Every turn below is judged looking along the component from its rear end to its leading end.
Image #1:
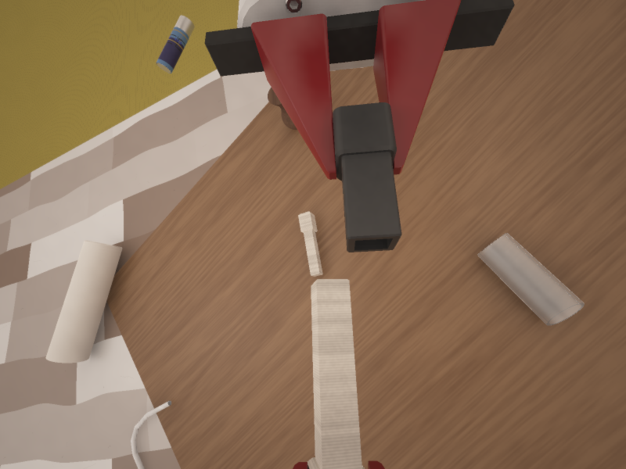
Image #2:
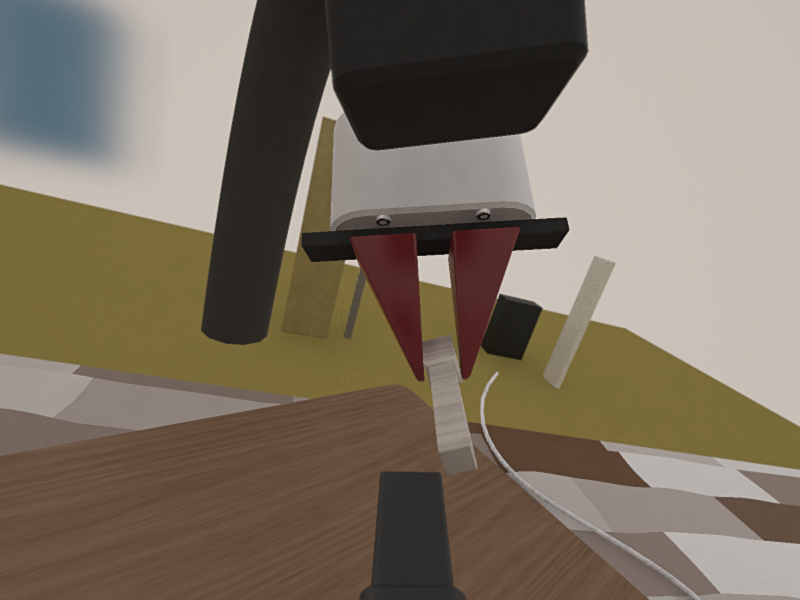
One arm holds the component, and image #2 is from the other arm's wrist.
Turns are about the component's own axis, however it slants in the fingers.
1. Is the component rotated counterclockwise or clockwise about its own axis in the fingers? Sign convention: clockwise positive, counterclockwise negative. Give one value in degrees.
12
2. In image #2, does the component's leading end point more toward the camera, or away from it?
toward
